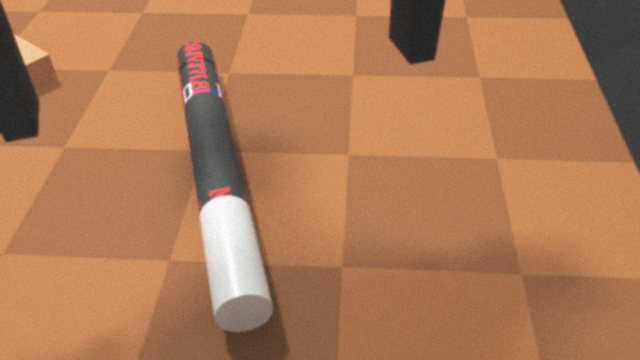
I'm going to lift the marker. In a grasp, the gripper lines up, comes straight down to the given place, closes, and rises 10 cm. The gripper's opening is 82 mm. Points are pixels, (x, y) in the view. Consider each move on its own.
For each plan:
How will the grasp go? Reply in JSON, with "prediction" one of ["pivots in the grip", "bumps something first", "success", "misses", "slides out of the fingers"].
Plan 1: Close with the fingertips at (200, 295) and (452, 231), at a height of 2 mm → {"prediction": "success"}
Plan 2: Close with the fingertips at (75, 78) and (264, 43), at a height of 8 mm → {"prediction": "success"}
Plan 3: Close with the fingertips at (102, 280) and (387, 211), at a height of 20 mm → {"prediction": "misses"}
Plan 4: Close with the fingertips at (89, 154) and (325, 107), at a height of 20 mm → {"prediction": "misses"}
